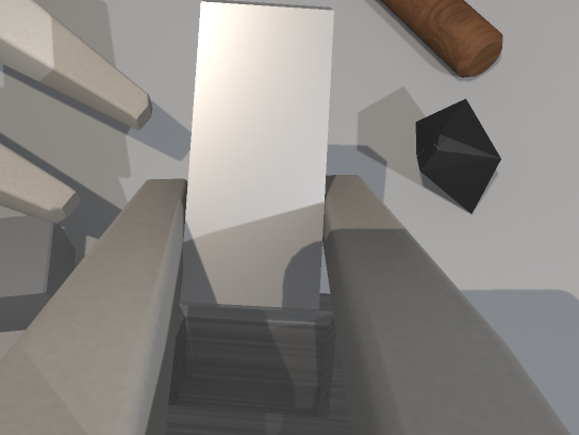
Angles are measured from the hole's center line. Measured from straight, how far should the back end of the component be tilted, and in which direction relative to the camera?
20°, toward the camera

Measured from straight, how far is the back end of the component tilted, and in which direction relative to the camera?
20°, away from the camera

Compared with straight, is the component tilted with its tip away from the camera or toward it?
It's tilted with its tip toward the camera.

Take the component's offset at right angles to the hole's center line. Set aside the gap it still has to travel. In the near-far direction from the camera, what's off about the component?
It's too near the camera.

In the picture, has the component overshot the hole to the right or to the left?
It has overshot to the right.

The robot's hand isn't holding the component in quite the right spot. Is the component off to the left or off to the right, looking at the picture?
It's off to the right.

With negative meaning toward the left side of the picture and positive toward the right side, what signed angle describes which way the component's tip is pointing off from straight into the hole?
-4°

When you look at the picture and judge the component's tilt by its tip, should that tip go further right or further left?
The tip should go further right.
